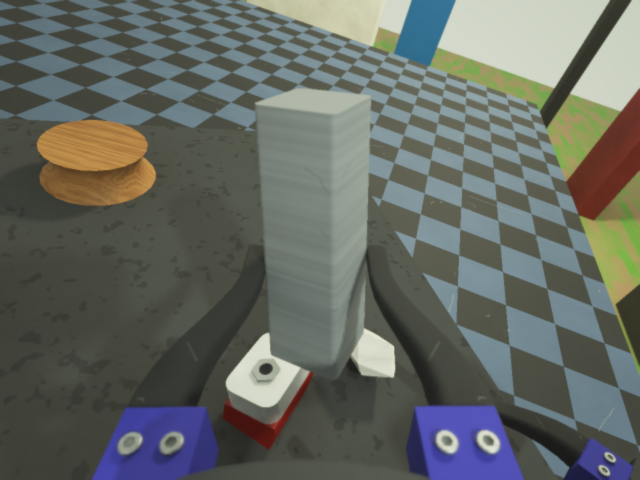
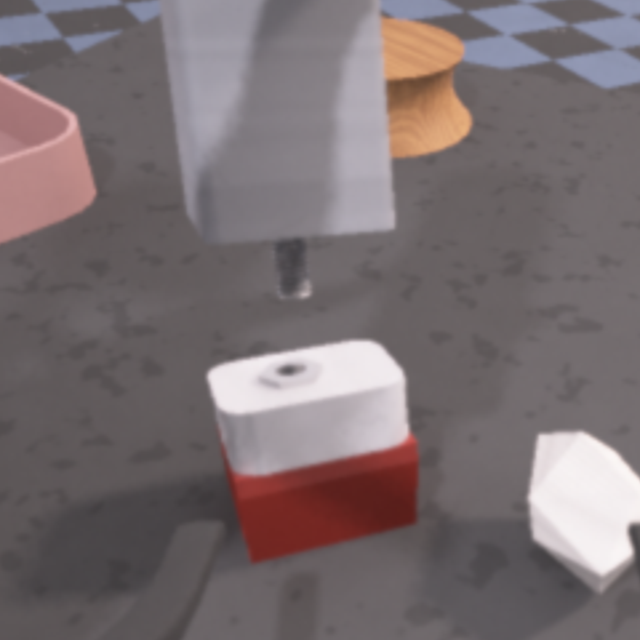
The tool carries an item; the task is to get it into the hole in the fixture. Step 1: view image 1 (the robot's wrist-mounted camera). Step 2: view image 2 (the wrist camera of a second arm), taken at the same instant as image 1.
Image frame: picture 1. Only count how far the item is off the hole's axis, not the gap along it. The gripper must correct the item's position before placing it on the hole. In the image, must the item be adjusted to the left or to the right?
To the left
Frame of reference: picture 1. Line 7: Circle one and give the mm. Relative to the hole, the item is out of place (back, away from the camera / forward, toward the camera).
Forward, toward the camera, 20 mm
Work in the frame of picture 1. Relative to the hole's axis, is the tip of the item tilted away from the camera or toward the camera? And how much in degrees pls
toward, 3 degrees
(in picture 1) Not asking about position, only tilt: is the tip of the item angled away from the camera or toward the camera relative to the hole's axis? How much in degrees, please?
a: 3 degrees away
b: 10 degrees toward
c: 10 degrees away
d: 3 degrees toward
d
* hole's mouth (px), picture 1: (265, 368)
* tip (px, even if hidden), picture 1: (318, 362)
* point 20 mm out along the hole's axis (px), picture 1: (262, 342)
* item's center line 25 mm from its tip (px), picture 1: (318, 319)
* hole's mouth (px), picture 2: (290, 369)
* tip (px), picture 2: (294, 294)
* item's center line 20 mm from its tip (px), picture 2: (281, 172)
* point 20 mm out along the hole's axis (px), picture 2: (276, 280)
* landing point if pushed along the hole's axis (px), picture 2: (314, 428)
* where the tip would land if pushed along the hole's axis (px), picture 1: (319, 397)
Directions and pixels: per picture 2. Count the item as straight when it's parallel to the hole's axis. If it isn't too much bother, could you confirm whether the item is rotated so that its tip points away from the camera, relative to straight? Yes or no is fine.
No
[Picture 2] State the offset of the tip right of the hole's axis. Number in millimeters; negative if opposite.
+3
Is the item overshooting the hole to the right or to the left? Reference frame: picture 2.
right
